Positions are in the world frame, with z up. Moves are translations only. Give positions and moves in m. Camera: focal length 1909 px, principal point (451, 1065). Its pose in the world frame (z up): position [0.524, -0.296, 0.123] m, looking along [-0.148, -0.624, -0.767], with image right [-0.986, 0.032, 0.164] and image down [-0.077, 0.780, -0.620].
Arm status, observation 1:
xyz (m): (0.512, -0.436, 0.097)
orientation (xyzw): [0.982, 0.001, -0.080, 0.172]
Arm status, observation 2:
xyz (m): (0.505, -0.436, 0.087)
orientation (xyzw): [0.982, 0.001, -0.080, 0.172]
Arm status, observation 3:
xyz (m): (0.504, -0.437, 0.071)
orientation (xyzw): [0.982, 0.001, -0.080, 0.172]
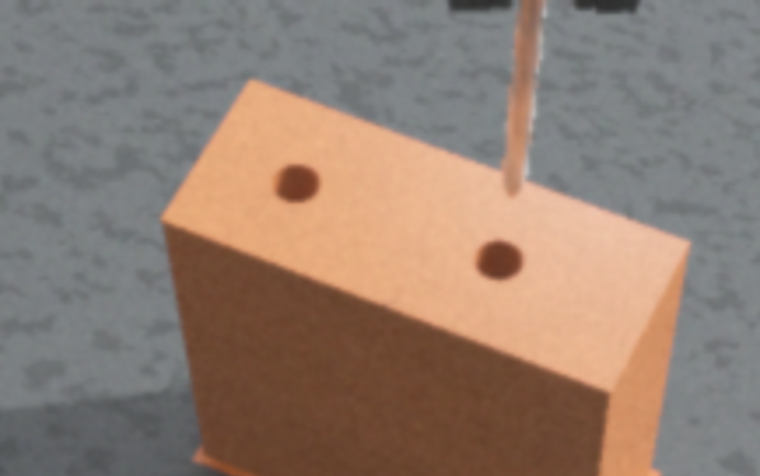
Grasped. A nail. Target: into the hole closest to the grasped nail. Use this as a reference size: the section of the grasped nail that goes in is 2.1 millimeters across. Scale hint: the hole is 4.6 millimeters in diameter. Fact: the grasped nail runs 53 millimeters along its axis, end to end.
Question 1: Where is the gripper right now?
(0.504, -0.437, 0.071)

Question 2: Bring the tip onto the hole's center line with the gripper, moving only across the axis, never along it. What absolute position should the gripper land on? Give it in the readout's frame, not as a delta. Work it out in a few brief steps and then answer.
Now at (0.504, -0.437, 0.071)
Move by (0.001, 0.000, 0.000)
x: 0.504 + 0.001 = 0.505
y: -0.437 + 0.000 = -0.437
z: 0.071 + 0.000 = 0.071
Final answer: (0.505, -0.437, 0.071)

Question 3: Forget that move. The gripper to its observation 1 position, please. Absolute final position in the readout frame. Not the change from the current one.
(0.512, -0.436, 0.097)
